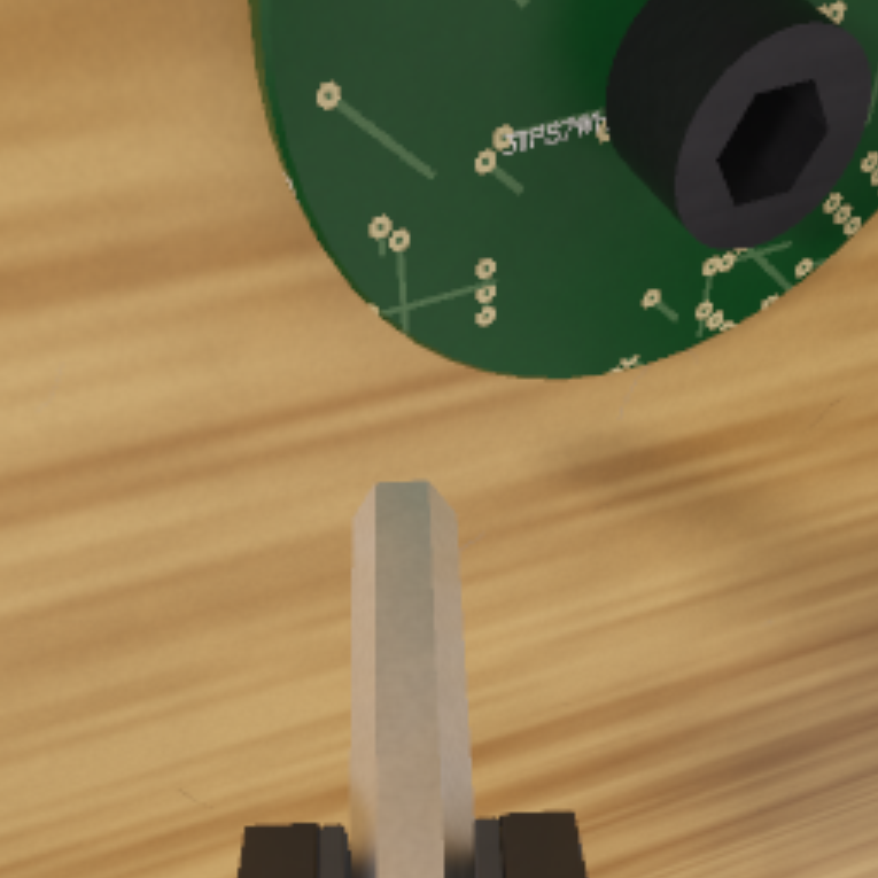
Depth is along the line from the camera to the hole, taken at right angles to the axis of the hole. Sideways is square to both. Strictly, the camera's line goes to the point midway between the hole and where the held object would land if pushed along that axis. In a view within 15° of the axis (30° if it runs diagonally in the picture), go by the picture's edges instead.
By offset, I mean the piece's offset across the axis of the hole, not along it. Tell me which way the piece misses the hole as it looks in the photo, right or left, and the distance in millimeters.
Left, 37.6 millimeters
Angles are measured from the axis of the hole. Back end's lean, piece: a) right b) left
b
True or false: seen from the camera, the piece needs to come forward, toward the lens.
True
